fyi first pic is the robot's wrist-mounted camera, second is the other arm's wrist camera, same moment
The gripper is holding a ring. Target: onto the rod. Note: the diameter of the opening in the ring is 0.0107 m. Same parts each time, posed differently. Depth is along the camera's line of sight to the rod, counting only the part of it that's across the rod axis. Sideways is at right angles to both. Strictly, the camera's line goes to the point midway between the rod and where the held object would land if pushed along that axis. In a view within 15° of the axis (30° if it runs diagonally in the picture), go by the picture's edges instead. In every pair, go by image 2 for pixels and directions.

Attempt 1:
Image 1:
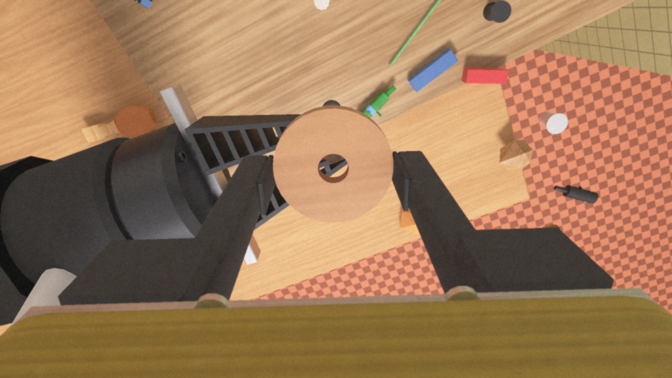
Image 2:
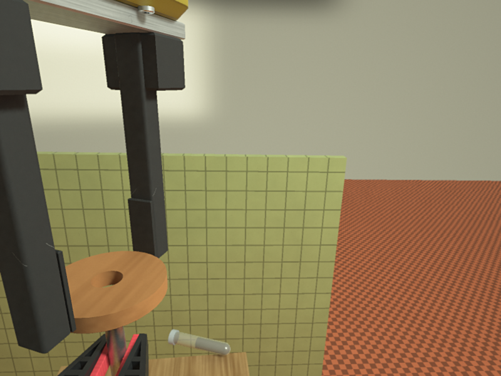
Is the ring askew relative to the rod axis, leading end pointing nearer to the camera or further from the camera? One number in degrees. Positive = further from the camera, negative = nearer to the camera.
0
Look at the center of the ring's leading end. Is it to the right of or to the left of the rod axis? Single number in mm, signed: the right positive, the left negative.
-0.1
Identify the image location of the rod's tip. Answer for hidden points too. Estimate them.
[112, 316]
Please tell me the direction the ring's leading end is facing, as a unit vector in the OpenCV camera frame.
[-0.01, 0.95, 0.30]

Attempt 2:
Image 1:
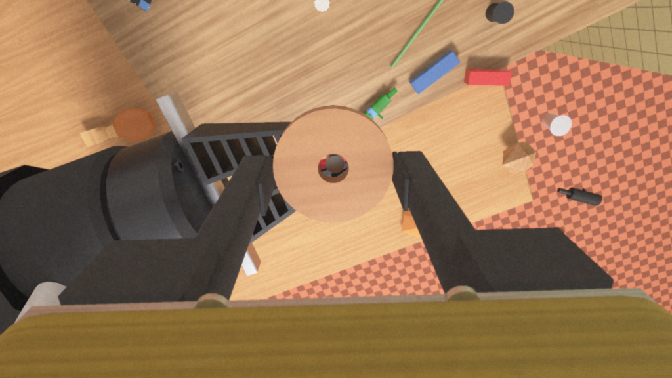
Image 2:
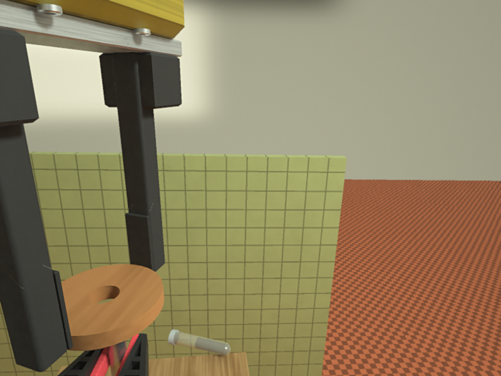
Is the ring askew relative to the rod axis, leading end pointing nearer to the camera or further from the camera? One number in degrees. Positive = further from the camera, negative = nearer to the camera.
0
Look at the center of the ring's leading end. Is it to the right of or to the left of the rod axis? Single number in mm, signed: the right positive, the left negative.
-1.8
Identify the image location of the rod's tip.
[112, 316]
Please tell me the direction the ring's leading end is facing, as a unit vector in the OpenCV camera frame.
[-0.01, 0.95, 0.31]

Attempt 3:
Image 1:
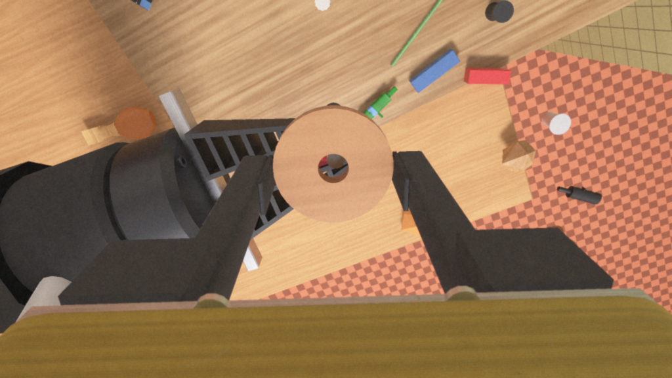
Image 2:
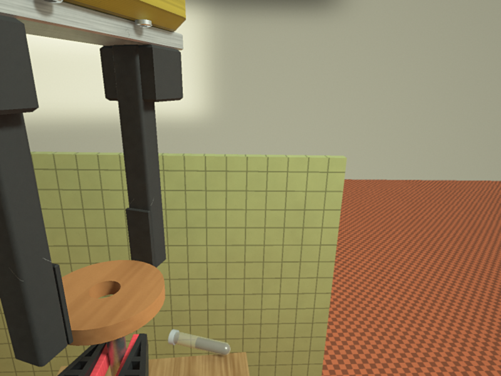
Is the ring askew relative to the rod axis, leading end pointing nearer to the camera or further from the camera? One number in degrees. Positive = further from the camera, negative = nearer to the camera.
0
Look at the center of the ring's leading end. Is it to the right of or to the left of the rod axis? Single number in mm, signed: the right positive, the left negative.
-1.4
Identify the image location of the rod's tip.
[112, 316]
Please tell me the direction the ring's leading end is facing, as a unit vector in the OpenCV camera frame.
[-0.01, 0.95, 0.30]

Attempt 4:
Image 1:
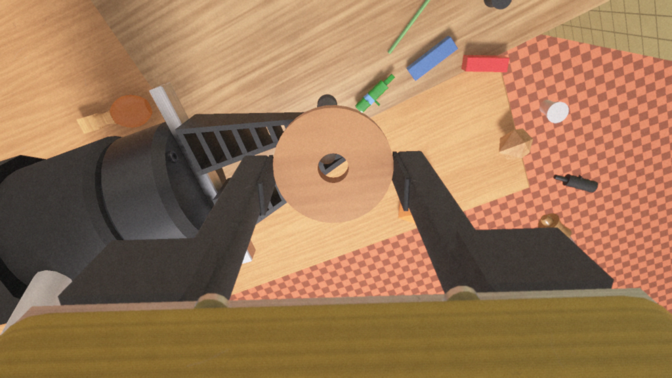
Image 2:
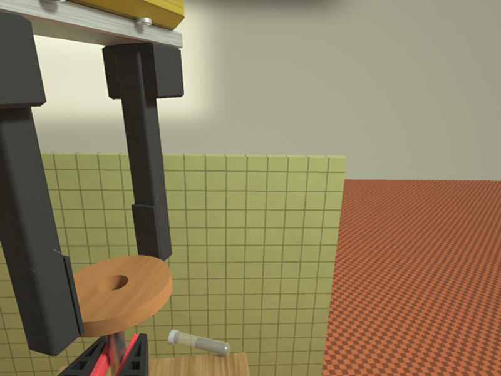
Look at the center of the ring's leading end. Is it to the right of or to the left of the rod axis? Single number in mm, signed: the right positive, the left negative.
2.0
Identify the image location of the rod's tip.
[112, 316]
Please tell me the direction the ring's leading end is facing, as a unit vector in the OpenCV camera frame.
[0.06, 0.95, 0.30]
